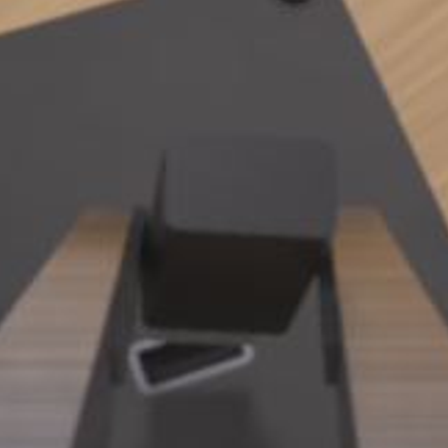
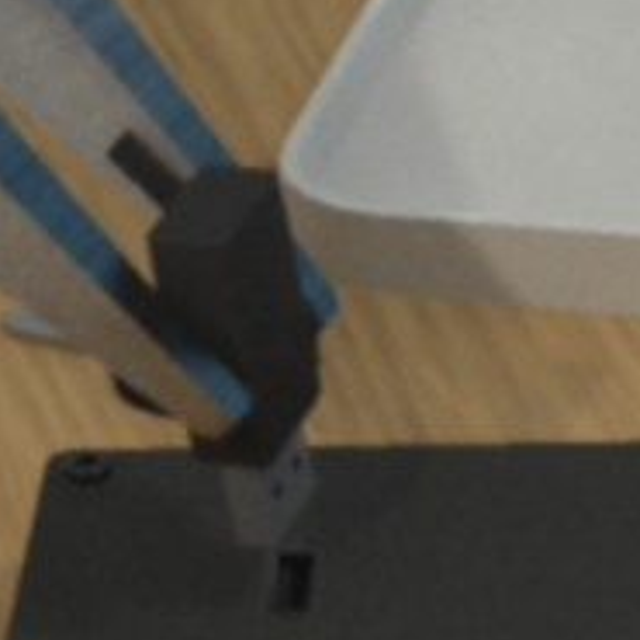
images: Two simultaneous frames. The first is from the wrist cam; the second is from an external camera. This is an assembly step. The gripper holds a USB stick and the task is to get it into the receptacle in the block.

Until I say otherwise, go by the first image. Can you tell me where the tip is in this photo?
(204, 325)

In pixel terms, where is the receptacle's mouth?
(190, 353)

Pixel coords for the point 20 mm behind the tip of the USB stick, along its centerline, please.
(224, 264)

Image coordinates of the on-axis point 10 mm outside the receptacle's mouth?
(190, 321)

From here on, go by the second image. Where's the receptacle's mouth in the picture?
(291, 583)

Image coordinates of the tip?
(277, 515)

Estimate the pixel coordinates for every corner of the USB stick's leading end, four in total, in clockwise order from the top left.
(280, 481), (316, 486), (273, 549), (237, 545)

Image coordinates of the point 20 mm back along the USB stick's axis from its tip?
(246, 367)

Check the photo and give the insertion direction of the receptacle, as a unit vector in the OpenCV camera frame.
[0.05, 0.82, 0.57]

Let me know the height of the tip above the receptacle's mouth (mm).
9.9

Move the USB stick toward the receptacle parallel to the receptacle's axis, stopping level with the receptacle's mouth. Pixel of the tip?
(282, 589)

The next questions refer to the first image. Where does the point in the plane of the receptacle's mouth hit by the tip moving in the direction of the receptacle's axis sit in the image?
(203, 356)

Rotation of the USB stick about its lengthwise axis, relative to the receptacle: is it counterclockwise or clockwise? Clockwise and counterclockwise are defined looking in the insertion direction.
Clockwise

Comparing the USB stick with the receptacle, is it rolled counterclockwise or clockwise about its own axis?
Clockwise

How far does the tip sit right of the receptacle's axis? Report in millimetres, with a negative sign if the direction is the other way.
1.5

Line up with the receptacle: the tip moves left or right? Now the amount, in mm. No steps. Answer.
1.5 mm left

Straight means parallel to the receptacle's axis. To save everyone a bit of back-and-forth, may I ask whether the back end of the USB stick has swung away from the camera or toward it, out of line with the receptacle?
Toward

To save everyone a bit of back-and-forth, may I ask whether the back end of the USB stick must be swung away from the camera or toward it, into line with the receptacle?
Away

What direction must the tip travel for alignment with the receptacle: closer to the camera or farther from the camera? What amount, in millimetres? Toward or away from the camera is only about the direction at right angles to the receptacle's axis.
0.4 mm farther

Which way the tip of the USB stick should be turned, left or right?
It should be turned to the right.

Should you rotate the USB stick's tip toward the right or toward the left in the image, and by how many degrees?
Toward the right, 6°
